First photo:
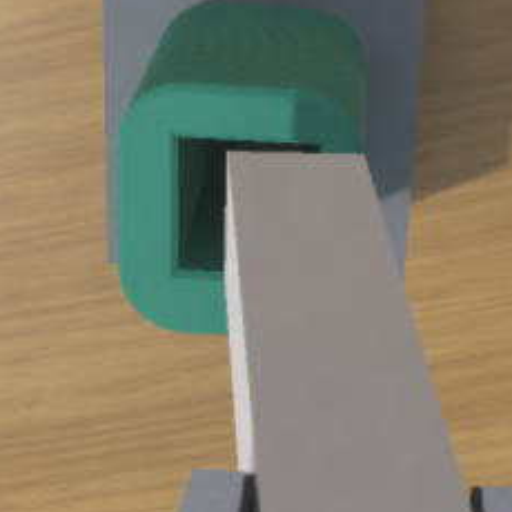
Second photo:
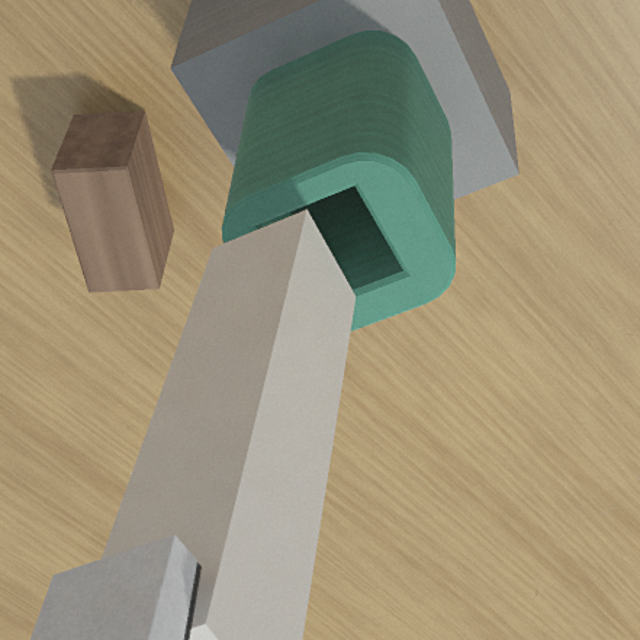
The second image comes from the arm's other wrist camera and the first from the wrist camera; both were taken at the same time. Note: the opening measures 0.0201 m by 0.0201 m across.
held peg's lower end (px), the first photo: [293, 217]
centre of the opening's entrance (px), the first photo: [247, 210]
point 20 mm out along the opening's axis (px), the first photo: [235, 262]
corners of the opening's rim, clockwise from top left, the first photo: [177, 138], [320, 146], [313, 279], [176, 271]
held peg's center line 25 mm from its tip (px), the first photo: [306, 292]
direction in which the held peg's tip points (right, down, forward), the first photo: [-0.08, -0.50, 0.86]
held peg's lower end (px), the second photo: [285, 272]
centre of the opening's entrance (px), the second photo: [330, 251]
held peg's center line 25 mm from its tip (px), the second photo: [264, 352]
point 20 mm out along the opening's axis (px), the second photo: [324, 319]
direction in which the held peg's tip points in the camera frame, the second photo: [0.03, -0.60, 0.80]
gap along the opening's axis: 13.1 mm
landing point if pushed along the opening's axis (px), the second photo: [290, 229]
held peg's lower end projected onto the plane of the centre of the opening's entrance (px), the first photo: [298, 185]
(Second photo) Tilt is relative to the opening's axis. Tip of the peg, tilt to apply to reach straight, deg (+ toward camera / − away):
6°
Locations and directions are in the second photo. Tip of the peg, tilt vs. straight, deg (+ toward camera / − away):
-6°
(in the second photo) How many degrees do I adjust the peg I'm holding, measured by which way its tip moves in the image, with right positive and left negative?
-3°
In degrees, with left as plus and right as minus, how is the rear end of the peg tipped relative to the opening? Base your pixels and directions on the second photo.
+3°
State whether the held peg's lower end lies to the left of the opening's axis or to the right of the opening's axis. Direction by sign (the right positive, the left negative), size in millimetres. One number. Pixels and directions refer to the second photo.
-7.5
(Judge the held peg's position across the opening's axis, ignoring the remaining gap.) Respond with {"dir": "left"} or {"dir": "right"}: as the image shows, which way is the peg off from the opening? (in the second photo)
{"dir": "left"}
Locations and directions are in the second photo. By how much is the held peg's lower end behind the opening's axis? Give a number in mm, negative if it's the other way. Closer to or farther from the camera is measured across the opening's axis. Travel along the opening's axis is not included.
-3.6
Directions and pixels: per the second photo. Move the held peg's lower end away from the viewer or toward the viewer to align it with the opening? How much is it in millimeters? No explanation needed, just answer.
3.6 mm away
